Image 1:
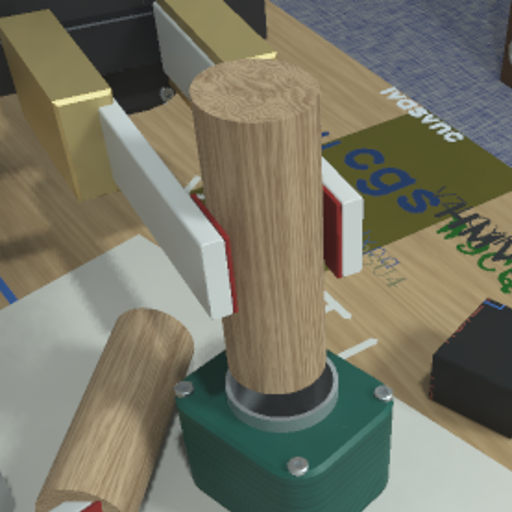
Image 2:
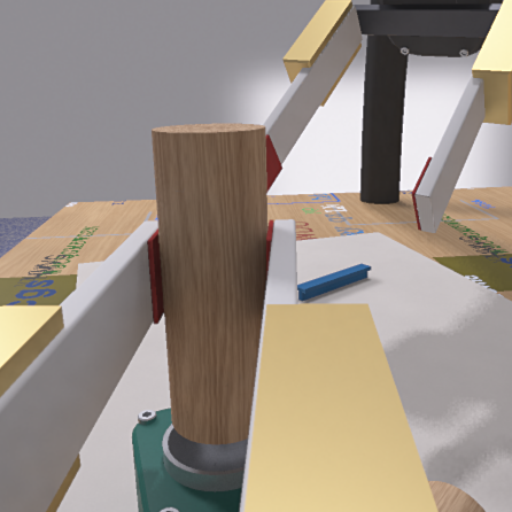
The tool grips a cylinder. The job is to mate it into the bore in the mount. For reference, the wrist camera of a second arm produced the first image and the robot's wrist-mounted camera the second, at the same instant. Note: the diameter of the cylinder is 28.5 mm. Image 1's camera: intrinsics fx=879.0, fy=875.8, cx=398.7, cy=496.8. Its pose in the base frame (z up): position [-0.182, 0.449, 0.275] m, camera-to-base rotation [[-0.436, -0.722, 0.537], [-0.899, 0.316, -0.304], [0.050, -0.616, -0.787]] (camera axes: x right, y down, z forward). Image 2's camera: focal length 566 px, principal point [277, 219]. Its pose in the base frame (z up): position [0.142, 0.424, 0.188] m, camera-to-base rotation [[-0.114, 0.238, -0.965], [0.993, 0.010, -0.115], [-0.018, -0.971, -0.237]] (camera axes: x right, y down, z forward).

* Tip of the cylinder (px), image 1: [277, 359]
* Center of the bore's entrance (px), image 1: [281, 379]
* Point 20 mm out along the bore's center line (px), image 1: [278, 328]
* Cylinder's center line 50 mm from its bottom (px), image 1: [265, 211]
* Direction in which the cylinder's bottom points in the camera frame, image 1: [-0.05, 0.62, 0.79]
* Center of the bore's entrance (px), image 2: [221, 435]
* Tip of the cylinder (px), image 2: [222, 413]
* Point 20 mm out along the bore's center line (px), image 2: [218, 373]
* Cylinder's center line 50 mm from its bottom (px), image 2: [214, 245]
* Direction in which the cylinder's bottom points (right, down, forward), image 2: [0.02, 0.97, 0.24]
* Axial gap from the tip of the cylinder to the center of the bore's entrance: 8 mm
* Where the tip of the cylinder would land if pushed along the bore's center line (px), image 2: [223, 437]
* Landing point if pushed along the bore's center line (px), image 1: [278, 378]
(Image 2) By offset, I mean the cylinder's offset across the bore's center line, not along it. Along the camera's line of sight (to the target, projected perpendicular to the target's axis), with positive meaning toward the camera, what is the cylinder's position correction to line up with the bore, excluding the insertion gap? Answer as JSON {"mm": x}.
{"mm": -1}
